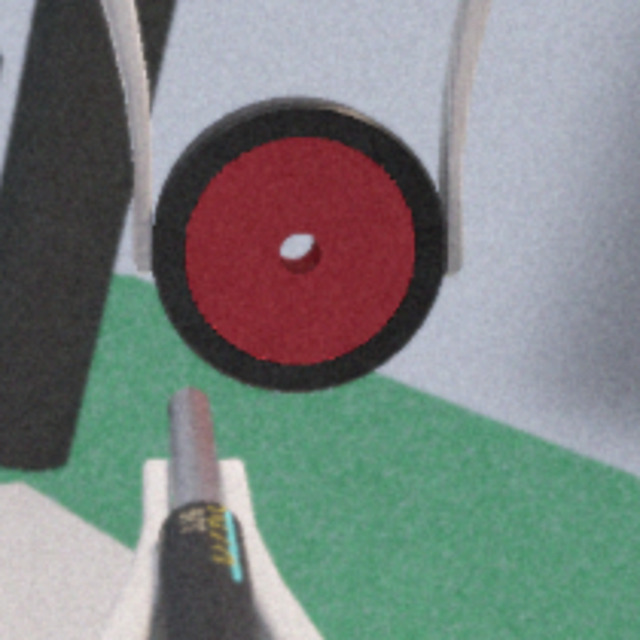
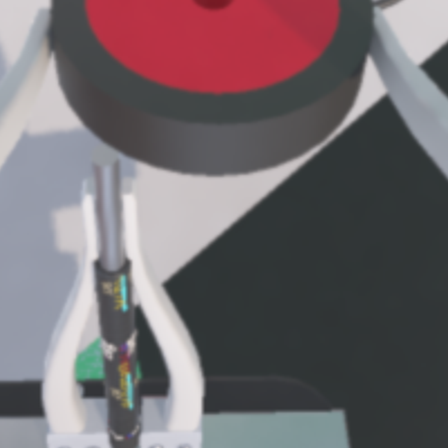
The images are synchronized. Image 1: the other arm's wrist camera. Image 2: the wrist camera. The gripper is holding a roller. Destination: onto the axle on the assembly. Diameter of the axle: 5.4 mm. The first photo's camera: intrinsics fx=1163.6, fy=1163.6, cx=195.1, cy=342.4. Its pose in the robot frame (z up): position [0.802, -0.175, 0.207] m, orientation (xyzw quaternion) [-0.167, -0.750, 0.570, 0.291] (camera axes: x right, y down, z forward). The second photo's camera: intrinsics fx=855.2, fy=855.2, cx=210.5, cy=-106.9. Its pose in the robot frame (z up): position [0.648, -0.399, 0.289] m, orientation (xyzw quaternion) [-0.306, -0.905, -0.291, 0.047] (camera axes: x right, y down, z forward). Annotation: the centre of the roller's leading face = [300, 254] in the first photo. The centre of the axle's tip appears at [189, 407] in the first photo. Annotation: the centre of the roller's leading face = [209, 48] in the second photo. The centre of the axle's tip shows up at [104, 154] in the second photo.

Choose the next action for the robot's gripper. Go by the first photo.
Move the roller 21.2 mm to the left and 4.7 mm further from the camera. Then guide it straight on.

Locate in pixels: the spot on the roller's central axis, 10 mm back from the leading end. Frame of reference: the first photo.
[293, 241]

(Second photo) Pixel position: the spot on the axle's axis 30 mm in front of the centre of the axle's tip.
[97, 46]

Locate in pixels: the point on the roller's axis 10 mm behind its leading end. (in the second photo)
[212, 1]

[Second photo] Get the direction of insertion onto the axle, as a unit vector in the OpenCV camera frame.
[-0.03, 0.80, 0.59]

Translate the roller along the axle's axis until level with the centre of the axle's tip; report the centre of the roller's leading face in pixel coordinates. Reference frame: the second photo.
[203, 204]

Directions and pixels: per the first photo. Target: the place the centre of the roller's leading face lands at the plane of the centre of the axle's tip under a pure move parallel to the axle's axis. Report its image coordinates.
[340, 326]

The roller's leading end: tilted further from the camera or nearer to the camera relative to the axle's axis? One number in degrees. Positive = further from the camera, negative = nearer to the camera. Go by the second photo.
0

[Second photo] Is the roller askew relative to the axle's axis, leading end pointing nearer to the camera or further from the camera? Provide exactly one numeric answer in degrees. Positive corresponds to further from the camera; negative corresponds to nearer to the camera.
0
